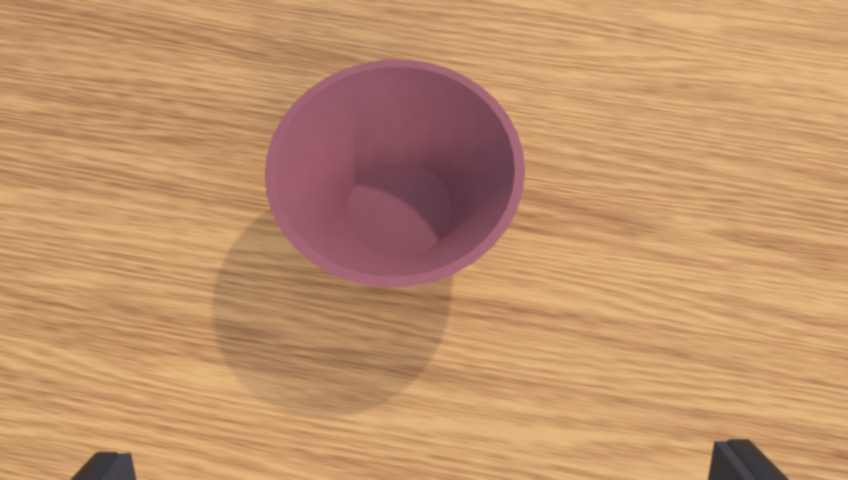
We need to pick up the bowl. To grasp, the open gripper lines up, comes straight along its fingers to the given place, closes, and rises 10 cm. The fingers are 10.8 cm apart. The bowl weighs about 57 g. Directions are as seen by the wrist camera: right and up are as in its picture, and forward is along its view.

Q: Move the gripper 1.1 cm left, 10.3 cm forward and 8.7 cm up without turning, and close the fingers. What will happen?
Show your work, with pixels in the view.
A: Open fingertips: (248, 124) and (538, 119)
Their height above the table: 3.3 cm
Way in: clear.
The fingers overlap it by 1.4 cm from their tips.
Width at the pads: 8.6 cm
Once gripped, the pads press on it about 10° from head-on.
Weight: about 57 g
Center of mass: (397, 192)
The pads can hold that.
Answer: It's held firmly, and lifts cleanly.
